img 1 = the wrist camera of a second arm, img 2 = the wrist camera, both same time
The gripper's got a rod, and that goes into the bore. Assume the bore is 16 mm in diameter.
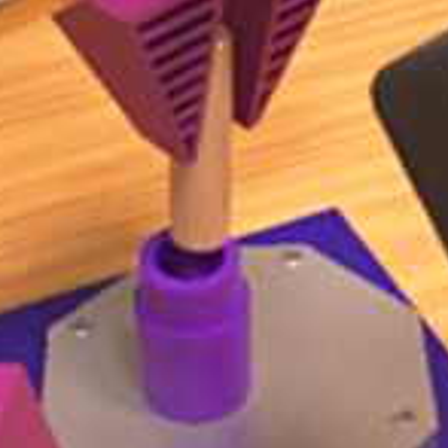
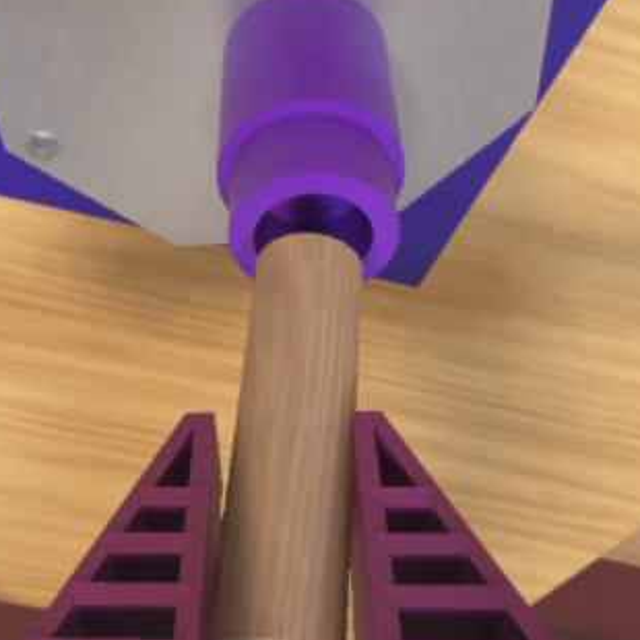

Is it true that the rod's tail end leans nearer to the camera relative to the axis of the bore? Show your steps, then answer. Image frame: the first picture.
If it were straight, the rod would be seen about 48° from end-on
It's seen about 55° from end-on
Its tail end leans 55 - 48 = 7° further from the camera, so its tip points nearer to the camera
So: no
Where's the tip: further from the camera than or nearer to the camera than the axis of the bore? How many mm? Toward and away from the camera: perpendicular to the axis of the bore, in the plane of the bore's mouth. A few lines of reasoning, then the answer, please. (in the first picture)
The first picture: tip at [200, 235], bore at [189, 256]
The second picture: tip at [309, 263], bore at [313, 238]
Let g be the gap along the axis, d the offset away from the first picture's camera, and s the offset to the right in the first picture
s ≈ 2.6 mm
In the first picture it looks 4.4 mm out along the axis: 0.74 g + 0.68 d = 4.4
In the second picture it looks -0.6 mm across the axis (right is positive): -0.67 d - 0.74 s = -0.6
Solving: g = 7.8 mm, d = -2.0 mm
So: 2.0 mm nearer
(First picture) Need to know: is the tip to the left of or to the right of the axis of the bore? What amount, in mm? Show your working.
Tip at [200, 235], bore at [189, 256]
Gap along the axis ≈ 7.8 mm
Pushed straight in, it lands at [202, 261]
Its miss has a component of 12.0 px to the right
Scale that way ≈ 4.54 px/mm
Offset = 12.0 / 4.54 = 2.6 mm
So: 2.6 mm right
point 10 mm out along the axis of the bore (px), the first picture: [187, 222]
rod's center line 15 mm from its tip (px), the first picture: [200, 178]
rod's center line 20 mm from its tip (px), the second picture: [297, 399]
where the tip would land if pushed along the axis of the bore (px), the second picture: [307, 220]
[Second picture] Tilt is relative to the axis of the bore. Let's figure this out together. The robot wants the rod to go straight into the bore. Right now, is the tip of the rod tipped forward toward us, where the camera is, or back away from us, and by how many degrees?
Forward toward us, 3 degrees.
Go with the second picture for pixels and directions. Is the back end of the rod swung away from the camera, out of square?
Yes
